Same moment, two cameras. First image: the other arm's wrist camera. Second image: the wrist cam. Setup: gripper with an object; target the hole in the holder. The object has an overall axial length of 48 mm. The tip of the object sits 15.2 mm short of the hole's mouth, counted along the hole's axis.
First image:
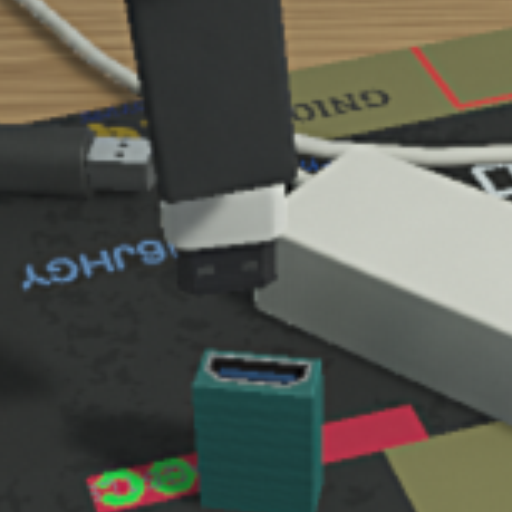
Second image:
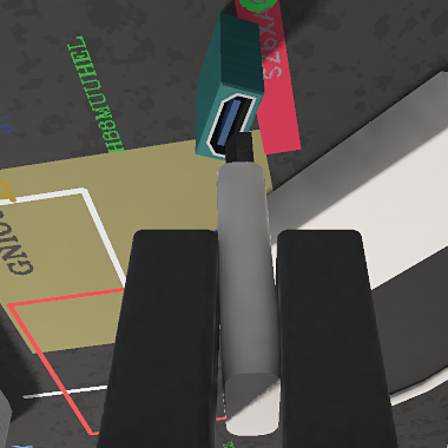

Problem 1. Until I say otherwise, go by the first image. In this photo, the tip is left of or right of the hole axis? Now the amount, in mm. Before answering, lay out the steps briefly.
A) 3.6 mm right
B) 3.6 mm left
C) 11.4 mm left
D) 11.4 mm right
Tip at [227, 284], hole at [257, 371]
Gap along the axis ≈ 15.2 mm
Pushed straight in, it lands at [232, 367]
Its miss has a component of 24.7 px left
Scale that way ≈ 6.77 px/mm
Offset = 24.7 / 6.77 = 3.6 mm
=> B
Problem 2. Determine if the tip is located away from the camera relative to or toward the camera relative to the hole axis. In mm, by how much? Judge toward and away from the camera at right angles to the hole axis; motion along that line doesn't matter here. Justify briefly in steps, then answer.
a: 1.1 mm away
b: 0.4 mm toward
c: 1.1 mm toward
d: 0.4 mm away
The first image: tip at [227, 284], hole at [257, 371]
The second image: tip at [238, 163], hole at [228, 125]
Let g be the gap along the axis, d the offset away from the first image's camera, and s the offset to the right in the first image
s ≈ -3.7 mm
In the first image it looks 12.4 mm out along the axis: 0.77 g + 0.63 d + 0.01 s = 12.4
In the second image it looks 1.5 mm across the axis (right is positive): 1.0 d - 0.1 s = 1.5
Solving: g = 15.2 mm, d = 1.1 mm
=> a
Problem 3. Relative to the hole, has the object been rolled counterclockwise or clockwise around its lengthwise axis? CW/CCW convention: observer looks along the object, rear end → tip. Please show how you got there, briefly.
Across its tip, its midline runs from [178, 289] to [276, 278]
Matched to the hole, that would run from [179, 280] to [276, 287]
So it's rolled about 18° counterclockwise
=> Counterclockwise
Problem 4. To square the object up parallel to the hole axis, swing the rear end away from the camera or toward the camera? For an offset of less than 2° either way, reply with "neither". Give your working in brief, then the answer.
Tip at [227, 284]
10 mm back along its center line: [224, 224]
If it were straight, that would be at [224, 224]
The difference has a component of 0.4 px away from the camera
At about 4.18 px/mm, that's 0.4 / 4.18 = 0.1 mm
Its rear end leans asin(0.1 / 10) = 1° that way, so its tip points toward the camera
=> neither
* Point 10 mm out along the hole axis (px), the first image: [254, 316]
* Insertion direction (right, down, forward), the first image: [0.07, 0.70, 0.71]
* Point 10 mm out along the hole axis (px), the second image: [229, 159]
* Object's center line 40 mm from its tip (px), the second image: [249, 353]
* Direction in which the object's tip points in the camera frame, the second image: [-0.05, -0.71, 0.71]
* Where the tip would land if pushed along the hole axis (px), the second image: [236, 110]
